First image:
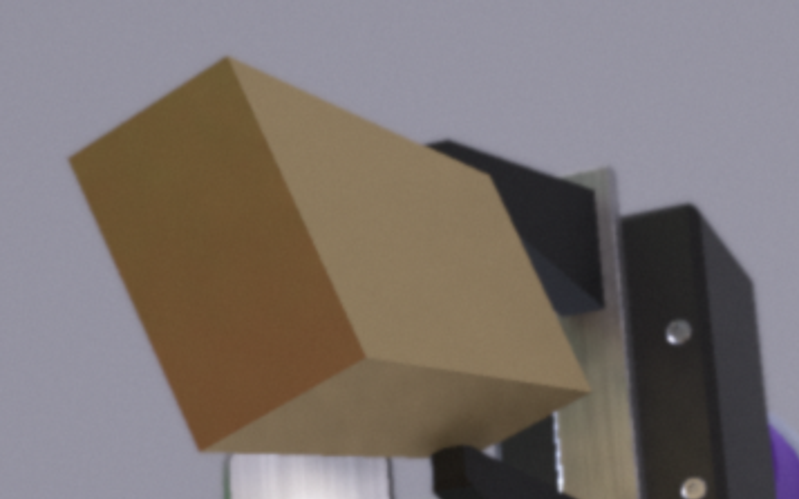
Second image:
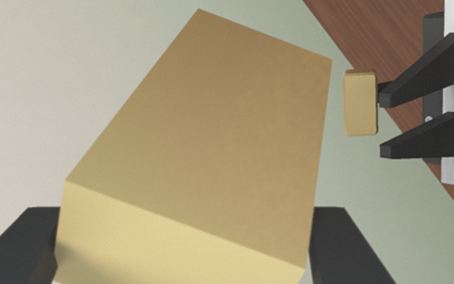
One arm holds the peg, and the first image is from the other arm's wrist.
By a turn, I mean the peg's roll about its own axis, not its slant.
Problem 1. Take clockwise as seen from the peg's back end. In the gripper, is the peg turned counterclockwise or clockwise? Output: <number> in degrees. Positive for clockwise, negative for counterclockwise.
18
